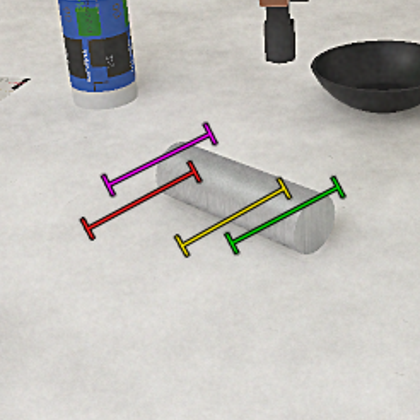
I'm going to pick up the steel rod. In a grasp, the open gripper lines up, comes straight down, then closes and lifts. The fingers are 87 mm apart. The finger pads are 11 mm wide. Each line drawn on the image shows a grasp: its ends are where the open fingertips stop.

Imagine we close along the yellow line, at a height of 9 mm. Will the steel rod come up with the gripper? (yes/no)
yes
